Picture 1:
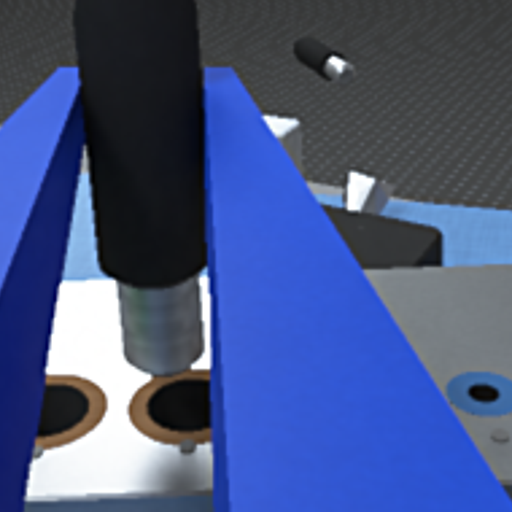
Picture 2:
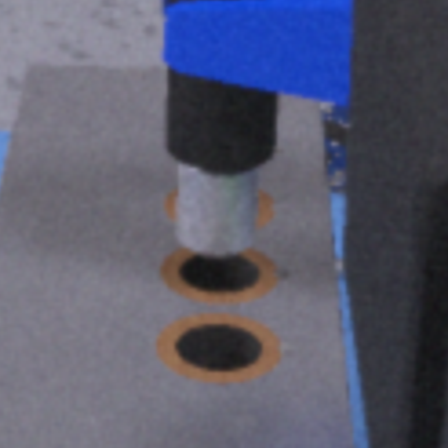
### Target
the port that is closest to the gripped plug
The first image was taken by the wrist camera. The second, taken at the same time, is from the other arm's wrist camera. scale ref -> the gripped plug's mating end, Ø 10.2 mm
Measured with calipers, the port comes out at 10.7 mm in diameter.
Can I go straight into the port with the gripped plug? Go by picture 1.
Not yet. Move the gripped plug 0.26 cm right and 0.10 cm to the near side. Then guide it straight in.
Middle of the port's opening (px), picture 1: (189, 404)
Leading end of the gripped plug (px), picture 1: (164, 360)
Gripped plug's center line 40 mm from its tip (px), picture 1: (137, 44)
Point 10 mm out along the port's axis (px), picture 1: (184, 332)
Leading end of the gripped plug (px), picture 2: (216, 244)
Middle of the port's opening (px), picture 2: (219, 272)
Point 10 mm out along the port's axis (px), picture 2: (223, 205)
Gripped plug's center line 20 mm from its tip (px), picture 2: (222, 102)
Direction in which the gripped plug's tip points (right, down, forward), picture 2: [-0.02, 0.89, 0.46]
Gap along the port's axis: 0.58 cm
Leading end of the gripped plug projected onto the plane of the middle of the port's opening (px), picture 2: (214, 283)
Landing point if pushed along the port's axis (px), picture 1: (168, 401)
